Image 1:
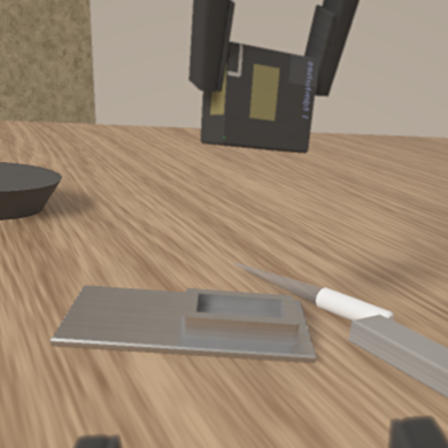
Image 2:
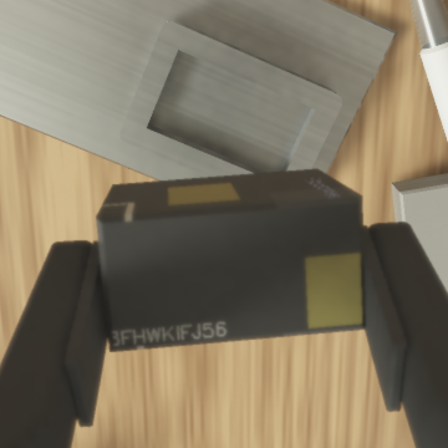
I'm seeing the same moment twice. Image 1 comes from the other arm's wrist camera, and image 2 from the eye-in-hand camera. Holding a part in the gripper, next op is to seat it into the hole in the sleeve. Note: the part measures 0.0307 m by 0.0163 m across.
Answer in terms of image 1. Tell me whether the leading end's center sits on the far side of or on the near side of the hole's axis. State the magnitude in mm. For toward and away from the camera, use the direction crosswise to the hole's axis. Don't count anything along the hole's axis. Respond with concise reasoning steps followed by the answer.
Leading end at (254, 148), hole at (240, 305)
Gap along the axis ≈ 56.4 mm
Pushed straight in, it lands at (239, 312)
Its miss has a component of 7.3 px to the near side
Scale that way ≈ 1.02 px/mm
Offset = 7.3 / 1.02 = 7.2 mm
=> Near side, 7.2 mm
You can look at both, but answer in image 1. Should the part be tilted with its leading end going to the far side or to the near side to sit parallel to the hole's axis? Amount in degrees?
Far side, 8 degrees
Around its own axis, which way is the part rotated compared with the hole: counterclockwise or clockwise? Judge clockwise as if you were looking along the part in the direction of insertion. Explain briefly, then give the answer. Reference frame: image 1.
Across its leading end, its midline runs from (213, 144) to (292, 152)
Matched to the hole, that would run from (208, 144) to (299, 153)
So it's rolled about 27° counterclockwise
=> Counterclockwise
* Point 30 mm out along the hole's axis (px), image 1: (247, 226)
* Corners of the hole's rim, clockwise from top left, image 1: (198, 293), (281, 299), (285, 318), (195, 312)
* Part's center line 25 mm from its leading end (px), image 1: (262, 58)
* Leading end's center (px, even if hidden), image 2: (219, 228)
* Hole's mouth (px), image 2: (230, 118)
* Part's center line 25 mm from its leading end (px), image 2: (234, 272)
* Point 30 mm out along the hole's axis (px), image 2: (234, 148)
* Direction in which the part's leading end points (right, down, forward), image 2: [-0.06, -0.18, 0.98]
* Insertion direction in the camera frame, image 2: [0.00, -0.30, 0.95]
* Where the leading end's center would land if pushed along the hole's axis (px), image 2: (216, 147)
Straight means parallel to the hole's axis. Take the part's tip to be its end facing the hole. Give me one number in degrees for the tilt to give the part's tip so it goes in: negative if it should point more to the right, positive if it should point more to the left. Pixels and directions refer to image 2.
-3°
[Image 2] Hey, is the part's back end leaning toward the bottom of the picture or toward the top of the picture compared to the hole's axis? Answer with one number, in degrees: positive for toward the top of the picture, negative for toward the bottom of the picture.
7
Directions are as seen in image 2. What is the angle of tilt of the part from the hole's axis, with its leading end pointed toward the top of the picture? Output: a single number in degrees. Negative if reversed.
-7
